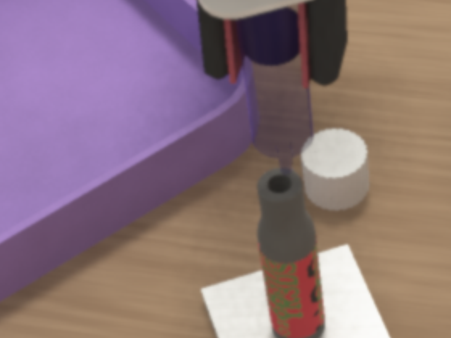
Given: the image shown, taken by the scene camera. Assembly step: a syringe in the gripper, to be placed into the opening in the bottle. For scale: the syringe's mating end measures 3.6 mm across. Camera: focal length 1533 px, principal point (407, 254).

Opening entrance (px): (279, 183)
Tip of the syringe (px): (286, 170)
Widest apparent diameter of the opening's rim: 25 px
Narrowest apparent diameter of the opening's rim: 19 px
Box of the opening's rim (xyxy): [267, 174, 291, 193]
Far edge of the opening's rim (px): (278, 174)
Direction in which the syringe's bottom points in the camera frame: [0.01, 0.60, 0.80]
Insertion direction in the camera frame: [0.02, 0.62, 0.79]
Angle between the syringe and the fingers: 12.1°
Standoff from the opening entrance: 2 mm
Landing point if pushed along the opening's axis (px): (287, 175)
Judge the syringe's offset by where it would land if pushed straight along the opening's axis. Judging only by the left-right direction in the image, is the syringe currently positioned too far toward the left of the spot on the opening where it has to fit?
No
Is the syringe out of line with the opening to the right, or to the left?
right
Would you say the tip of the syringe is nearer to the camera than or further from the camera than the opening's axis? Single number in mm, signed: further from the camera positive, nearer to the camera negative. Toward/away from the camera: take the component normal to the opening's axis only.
2
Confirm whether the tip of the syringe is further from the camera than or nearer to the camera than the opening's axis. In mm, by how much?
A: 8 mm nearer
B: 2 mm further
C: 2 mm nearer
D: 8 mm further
B
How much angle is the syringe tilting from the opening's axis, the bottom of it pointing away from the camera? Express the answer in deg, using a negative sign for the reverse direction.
1.3
